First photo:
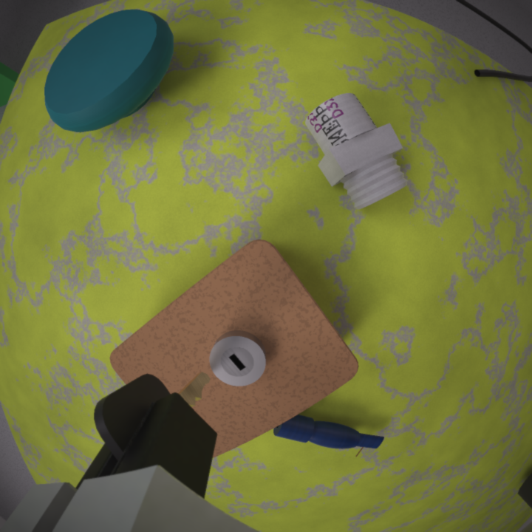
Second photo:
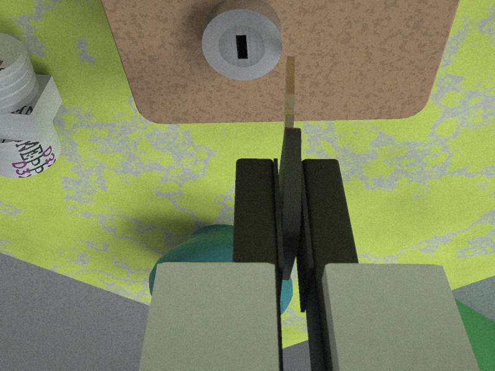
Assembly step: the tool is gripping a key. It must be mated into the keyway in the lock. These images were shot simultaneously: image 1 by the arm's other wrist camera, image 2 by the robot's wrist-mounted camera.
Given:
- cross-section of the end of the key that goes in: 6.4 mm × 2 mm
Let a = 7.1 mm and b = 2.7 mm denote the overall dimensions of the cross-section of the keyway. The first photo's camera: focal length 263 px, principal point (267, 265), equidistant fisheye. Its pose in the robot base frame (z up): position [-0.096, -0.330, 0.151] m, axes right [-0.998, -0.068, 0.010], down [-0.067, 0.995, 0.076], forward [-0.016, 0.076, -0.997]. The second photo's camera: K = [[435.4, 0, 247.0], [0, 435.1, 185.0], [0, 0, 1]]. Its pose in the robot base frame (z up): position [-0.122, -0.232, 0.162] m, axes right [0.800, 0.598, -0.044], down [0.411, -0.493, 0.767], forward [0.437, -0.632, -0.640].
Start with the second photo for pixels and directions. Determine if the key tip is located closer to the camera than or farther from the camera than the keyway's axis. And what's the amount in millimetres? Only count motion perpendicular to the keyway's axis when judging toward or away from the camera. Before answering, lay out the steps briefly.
The second photo: tip at (290, 59), keyway at (241, 47)
The first photo: tip at (206, 377), keyway at (237, 362)
Let g be the gap along the axis, d the offset away from the second photo's camera, and s the offset to the right in the second photo
s ≈ 12.7 mm
In the second photo it looks 1.6 mm out along the axis: 0.54 g + 0.84 d - 0.08 s = 1.6
In the first photo it looks 8.6 mm out along the axis: 0.44 g - 0.61 d + 0.66 s = 8.6
Solving: g = 2.5 mm, d = 1.5 mm
So: 1.5 mm farther
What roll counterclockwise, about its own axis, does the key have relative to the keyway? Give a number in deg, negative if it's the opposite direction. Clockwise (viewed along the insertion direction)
-5
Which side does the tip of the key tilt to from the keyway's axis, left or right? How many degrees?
1° right
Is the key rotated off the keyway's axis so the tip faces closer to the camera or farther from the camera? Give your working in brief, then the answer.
Tip at (290, 59)
50 mm back along its center line: (285, 236)
If it were straight, that would be at (295, 215)
The difference has a component of 24.7 px farther from the camera
At about 2.96 px/mm, that's 24.7 / 2.96 = 8.3 mm
Its back end leans asin(8.3 / 50) = 10° that way, so its tip points closer to the camera
So: closer
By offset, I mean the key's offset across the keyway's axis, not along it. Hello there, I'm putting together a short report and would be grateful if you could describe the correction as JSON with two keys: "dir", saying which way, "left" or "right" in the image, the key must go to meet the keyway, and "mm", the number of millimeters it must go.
{"dir": "left", "mm": 12.7}
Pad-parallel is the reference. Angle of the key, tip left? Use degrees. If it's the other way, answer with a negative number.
-4
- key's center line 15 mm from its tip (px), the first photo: (193, 392)
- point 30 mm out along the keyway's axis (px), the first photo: (226, 408)
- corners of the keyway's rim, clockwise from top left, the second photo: (235, 35), (246, 34), (248, 58), (237, 59)
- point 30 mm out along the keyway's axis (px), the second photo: (234, 125)
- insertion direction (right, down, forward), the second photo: [0.04, -0.77, 0.64]
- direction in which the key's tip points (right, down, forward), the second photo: [0.07, -0.86, 0.50]
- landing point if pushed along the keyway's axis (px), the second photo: (290, 53)
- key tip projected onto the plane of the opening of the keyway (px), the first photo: (208, 374)
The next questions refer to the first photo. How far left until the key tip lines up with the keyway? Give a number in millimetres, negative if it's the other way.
-8.9
